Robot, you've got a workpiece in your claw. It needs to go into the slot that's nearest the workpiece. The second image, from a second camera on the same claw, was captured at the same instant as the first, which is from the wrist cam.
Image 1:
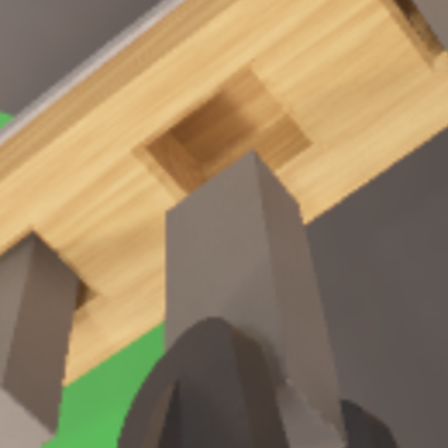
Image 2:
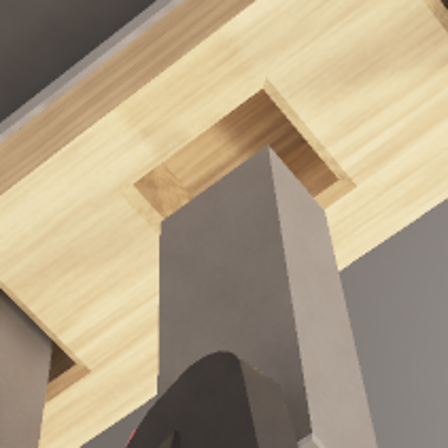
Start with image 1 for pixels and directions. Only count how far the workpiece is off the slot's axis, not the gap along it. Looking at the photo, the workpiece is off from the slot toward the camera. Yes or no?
No

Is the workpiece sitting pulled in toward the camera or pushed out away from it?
Pushed out away from the camera, 2.8 mm.

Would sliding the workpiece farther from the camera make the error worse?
Yes

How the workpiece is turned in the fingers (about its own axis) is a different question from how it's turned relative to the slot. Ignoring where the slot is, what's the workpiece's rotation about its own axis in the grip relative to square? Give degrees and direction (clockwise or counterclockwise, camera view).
14° clockwise

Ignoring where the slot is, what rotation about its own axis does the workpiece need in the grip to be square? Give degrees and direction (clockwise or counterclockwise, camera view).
14° counterclockwise
